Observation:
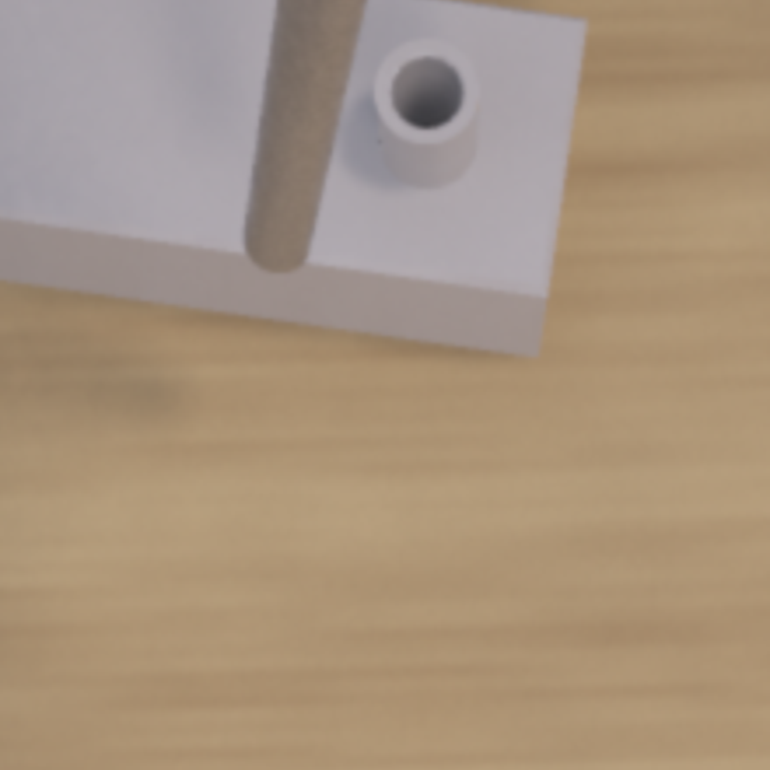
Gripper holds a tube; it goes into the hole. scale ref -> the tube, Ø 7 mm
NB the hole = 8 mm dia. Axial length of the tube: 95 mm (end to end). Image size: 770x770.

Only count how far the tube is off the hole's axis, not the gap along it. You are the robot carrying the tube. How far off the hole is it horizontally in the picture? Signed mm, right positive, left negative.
-18.1 mm

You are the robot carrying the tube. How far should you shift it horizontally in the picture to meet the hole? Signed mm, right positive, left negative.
+18.1 mm

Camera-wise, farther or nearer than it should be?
Nearer

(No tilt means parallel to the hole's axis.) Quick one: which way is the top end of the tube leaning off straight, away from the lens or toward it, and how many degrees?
Away from the lens, 3°

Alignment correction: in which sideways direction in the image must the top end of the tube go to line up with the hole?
Left
